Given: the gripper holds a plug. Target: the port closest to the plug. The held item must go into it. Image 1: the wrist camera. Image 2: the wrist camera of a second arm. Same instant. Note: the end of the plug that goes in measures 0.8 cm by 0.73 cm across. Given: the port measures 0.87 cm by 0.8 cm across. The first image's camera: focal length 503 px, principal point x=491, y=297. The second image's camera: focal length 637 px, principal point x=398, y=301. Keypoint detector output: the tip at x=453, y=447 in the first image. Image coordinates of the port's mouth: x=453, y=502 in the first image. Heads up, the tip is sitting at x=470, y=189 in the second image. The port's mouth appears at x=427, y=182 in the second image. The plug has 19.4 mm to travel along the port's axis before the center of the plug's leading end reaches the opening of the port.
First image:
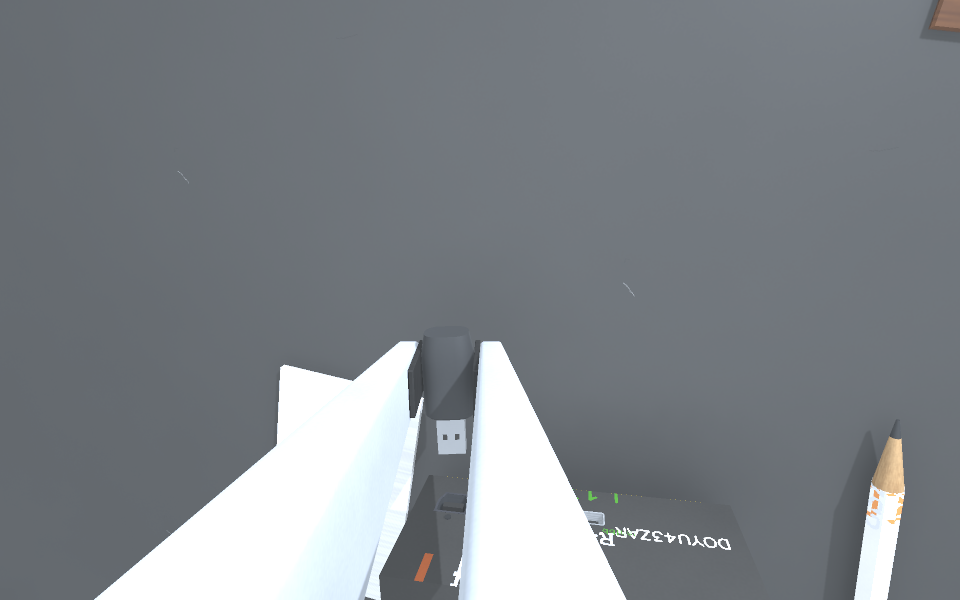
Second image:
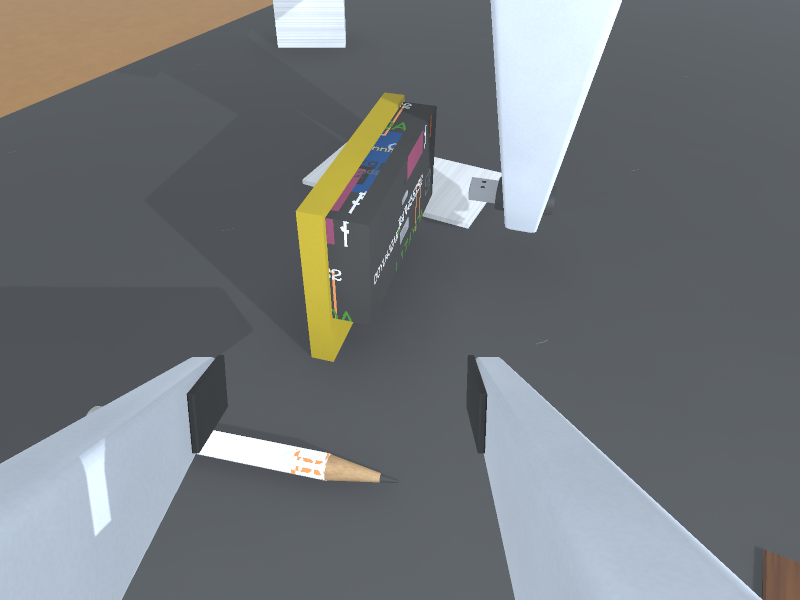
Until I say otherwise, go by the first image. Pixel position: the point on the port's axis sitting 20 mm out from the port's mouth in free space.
x=451, y=445
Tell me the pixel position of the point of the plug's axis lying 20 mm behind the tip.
x=449, y=386
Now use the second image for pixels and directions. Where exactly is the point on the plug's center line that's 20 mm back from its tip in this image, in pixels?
x=515, y=195
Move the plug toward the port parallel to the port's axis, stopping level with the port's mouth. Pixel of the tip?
x=427, y=182
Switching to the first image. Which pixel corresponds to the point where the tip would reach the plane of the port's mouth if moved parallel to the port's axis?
x=454, y=503
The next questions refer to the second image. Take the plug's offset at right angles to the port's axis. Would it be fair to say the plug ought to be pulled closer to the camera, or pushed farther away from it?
pushed
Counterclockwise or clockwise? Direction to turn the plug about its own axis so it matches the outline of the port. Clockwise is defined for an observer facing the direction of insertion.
Clockwise
